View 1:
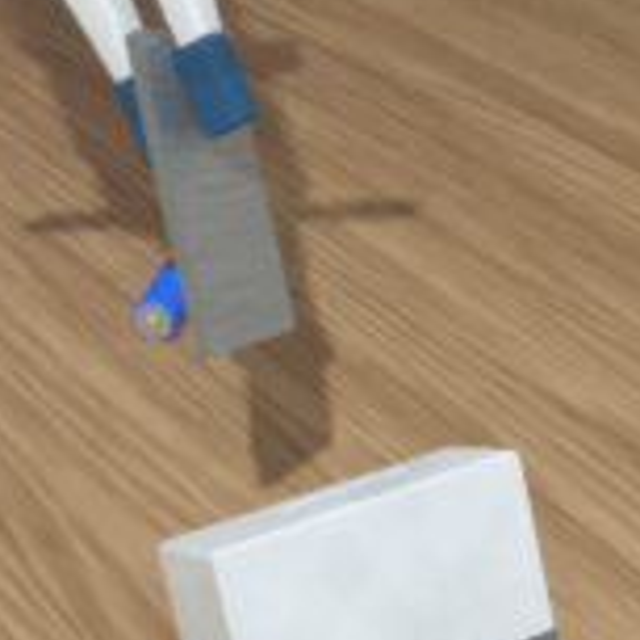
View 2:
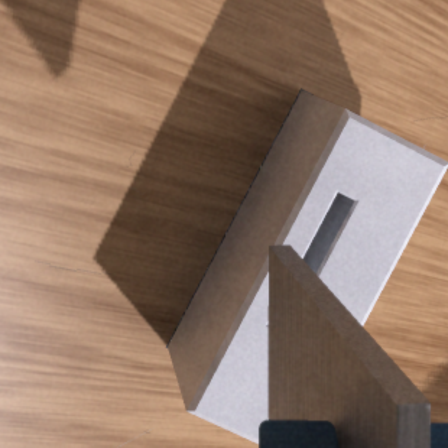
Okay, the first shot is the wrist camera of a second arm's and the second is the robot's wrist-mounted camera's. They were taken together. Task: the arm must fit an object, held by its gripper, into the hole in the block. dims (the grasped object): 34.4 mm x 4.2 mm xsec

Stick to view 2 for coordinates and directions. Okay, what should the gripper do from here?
Turn the object 28 degrees clockwise, as seen from its rear end. Shift the object 16 mm right and 3 mm toward the top of the picture. Then slide it straight in.
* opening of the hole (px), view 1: (347, 488)
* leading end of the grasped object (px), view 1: (248, 344)
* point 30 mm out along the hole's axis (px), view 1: (318, 359)
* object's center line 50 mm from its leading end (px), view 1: (199, 130)
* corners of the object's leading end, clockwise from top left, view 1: (197, 360), (282, 331), (296, 328), (212, 358)
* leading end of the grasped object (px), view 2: (278, 331)
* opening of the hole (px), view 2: (312, 263)
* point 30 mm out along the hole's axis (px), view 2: (349, 303)
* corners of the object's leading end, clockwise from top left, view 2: (268, 245), (289, 244), (288, 415), (267, 416)
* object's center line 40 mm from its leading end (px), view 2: (334, 420)
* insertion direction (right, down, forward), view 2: [-0.10, -0.11, 0.99]
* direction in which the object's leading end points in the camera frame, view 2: [-0.10, -0.11, 0.99]
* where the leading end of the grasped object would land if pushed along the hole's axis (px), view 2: (244, 277)
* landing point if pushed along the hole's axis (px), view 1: (284, 497)
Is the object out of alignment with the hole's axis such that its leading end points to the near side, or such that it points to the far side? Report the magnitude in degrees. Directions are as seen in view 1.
0 degrees
